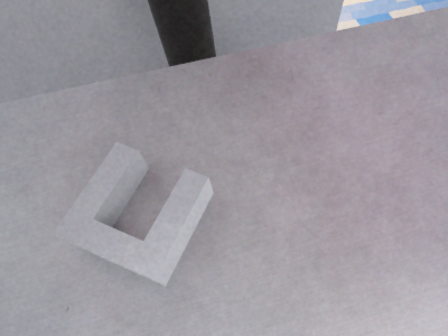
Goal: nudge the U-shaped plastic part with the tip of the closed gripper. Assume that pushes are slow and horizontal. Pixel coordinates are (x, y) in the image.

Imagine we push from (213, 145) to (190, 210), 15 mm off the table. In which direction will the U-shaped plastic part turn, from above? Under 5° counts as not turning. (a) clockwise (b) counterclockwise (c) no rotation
a
